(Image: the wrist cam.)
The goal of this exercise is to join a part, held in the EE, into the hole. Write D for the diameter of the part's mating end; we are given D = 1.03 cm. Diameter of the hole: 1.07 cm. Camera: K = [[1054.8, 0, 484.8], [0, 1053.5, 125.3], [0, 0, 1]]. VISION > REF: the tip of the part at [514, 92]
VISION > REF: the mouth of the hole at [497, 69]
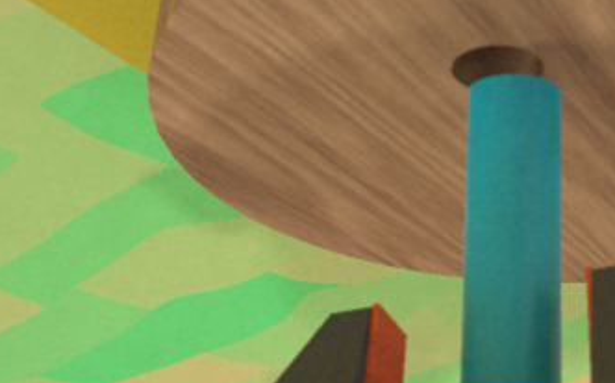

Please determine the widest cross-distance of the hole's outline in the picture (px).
93 px

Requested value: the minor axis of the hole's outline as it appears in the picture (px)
47 px

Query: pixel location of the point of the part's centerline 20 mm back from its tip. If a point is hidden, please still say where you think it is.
[512, 269]

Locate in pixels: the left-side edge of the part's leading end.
[468, 92]

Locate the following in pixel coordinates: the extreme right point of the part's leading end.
[561, 93]

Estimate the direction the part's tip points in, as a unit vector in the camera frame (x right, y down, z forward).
[0.02, -0.94, 0.35]

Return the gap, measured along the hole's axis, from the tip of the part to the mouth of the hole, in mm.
4.0 mm

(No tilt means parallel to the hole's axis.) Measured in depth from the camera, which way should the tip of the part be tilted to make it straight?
Away from the camera

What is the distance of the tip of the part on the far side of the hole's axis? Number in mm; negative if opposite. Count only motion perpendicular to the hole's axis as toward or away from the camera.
-1.6

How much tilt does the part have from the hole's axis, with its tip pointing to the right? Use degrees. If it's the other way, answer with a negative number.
1

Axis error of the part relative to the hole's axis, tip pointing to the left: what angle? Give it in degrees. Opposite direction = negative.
-1
